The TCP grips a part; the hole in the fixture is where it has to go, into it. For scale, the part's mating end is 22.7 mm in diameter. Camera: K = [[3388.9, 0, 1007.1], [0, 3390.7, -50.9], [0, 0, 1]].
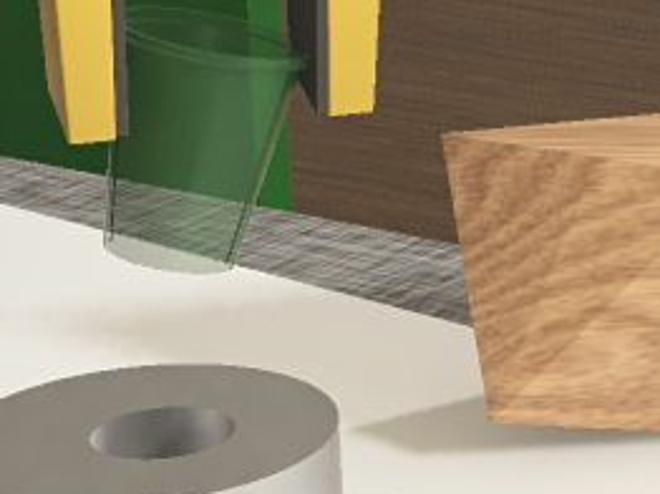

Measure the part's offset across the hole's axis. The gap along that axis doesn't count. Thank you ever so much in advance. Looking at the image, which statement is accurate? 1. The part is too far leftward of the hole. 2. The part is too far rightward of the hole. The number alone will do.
2

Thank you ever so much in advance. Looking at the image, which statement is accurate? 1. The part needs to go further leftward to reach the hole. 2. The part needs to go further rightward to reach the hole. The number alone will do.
1

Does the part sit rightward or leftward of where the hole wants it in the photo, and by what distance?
Rightward, 3 mm

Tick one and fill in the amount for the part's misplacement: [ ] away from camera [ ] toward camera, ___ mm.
Away from camera, 4 mm

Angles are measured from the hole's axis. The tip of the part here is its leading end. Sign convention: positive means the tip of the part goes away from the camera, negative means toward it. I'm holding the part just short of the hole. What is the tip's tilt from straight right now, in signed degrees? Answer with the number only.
-3

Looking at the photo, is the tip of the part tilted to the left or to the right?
To the left.

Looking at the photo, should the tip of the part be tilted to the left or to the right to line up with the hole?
To the right.
